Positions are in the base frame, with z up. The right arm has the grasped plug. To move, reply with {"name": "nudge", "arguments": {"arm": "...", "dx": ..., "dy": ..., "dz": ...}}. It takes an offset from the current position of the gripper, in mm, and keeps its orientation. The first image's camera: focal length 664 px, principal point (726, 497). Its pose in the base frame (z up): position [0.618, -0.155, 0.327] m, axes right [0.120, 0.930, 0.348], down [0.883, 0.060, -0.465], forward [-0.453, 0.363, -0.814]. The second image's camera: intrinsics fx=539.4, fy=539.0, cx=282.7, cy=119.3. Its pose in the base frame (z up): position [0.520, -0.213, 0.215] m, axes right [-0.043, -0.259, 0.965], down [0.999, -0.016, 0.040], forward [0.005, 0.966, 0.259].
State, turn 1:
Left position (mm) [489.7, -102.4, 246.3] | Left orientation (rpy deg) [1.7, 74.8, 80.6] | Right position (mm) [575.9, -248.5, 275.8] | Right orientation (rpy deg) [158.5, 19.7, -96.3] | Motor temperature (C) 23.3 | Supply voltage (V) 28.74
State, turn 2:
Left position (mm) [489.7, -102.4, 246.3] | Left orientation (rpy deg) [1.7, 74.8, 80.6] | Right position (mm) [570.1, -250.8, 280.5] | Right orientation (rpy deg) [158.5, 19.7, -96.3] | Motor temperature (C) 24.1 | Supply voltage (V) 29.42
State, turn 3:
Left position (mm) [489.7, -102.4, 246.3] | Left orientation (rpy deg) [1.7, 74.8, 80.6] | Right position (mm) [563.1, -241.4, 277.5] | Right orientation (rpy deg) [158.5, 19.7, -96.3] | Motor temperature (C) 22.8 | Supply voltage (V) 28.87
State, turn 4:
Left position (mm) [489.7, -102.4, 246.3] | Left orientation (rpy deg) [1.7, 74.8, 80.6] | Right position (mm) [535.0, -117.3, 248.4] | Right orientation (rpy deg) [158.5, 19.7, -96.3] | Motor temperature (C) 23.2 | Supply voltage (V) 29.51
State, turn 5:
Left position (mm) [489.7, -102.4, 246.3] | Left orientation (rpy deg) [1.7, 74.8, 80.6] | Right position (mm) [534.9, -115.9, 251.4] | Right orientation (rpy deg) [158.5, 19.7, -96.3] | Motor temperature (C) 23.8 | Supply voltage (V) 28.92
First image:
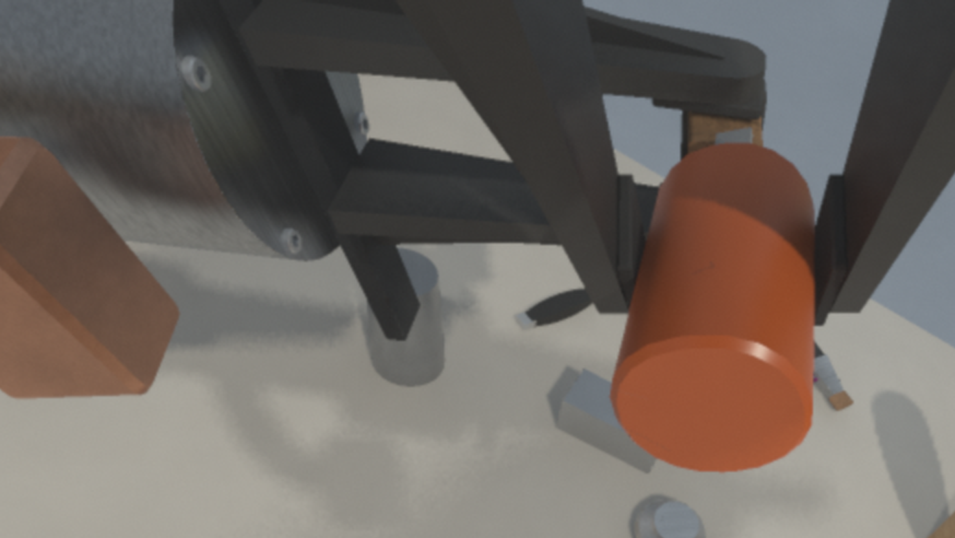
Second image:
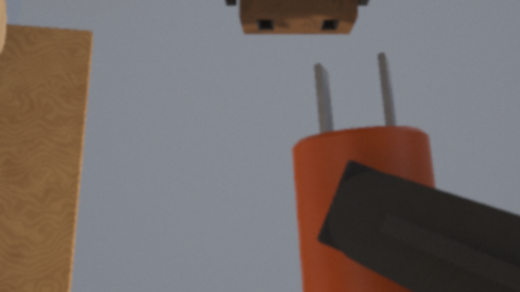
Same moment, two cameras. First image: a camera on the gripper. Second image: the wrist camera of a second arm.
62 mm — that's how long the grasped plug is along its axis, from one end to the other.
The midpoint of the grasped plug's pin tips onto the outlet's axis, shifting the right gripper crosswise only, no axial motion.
{"name": "nudge", "arguments": {"arm": "right", "dx": 0.2, "dy": 0.2, "dz": -11.3}}
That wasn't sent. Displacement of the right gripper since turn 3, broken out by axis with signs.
[-28.2, 125.5, -26.1]
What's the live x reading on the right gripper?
534.9
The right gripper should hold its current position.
{"name": "nudge", "arguments": {"arm": "right", "dx": 0.0, "dy": 0.0, "dz": 0.0}}
